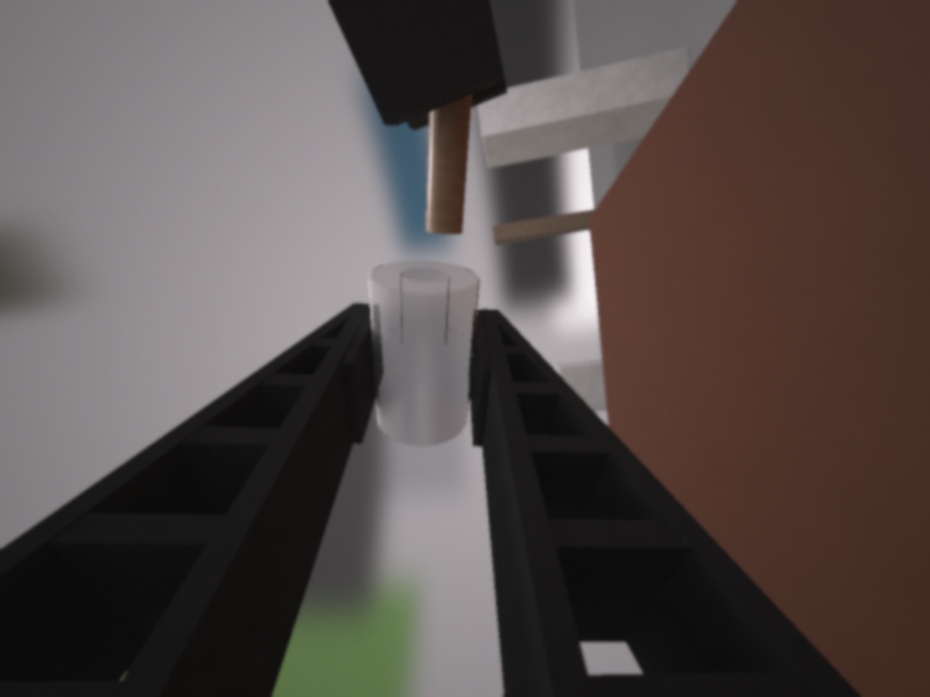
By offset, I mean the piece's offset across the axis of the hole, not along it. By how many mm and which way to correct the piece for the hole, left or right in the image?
3.1 mm left

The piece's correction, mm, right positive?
-3.1 mm

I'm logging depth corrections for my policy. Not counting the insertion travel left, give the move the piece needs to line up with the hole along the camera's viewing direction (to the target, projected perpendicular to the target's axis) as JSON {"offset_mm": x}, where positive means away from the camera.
{"offset_mm": -2.7}

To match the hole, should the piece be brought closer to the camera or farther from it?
Closer

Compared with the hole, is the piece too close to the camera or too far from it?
Too far
